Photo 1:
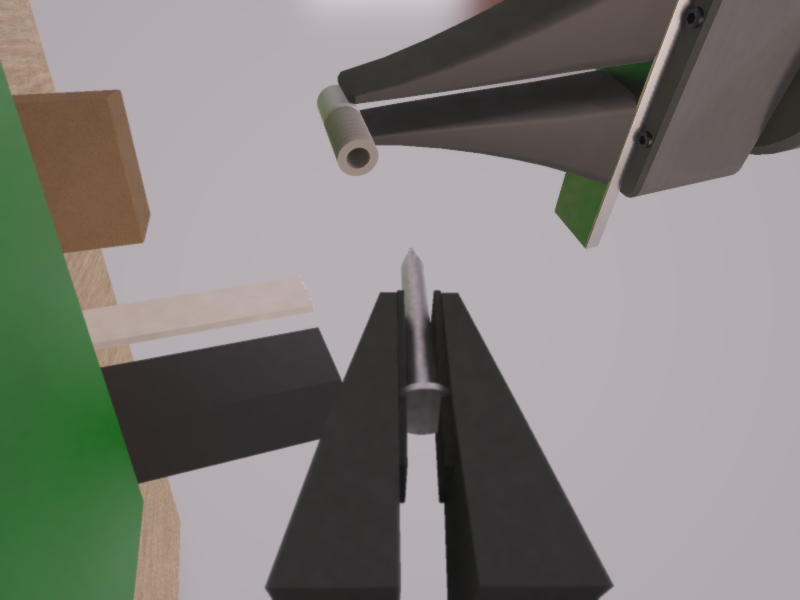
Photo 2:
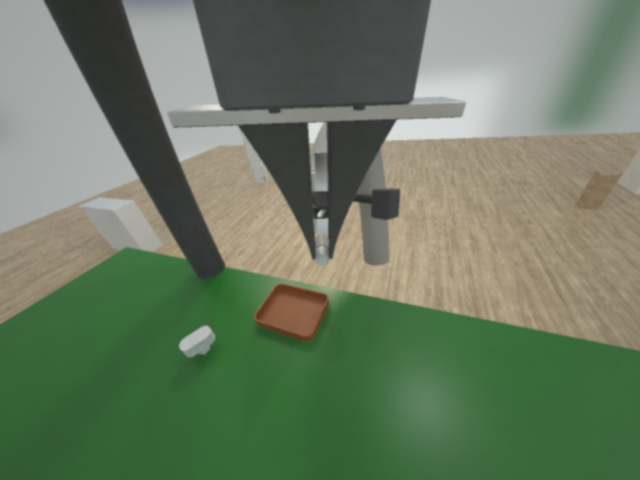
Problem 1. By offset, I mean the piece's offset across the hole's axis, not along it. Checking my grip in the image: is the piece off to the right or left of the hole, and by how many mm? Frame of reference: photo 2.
Left, 1.9 mm

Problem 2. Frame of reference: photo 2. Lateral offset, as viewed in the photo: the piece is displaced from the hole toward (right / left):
Left

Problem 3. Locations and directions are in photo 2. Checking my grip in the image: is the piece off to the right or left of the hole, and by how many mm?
Left, 1.9 mm

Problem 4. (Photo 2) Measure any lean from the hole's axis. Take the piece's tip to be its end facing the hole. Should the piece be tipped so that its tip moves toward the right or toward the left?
Its tip should move toward the right.

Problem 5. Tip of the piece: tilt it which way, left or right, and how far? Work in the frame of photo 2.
10° to the right

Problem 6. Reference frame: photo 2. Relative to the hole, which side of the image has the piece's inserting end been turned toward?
Left

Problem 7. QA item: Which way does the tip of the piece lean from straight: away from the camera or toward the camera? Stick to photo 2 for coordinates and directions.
The tip leans 15° toward the camera.

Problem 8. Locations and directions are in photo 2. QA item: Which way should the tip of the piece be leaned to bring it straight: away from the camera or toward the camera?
The tip should be leaned 15° away from the camera.

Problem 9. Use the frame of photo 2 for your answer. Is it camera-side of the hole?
Yes.

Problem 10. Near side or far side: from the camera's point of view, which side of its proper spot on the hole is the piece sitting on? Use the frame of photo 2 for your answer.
Near side

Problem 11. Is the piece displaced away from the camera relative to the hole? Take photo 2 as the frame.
No
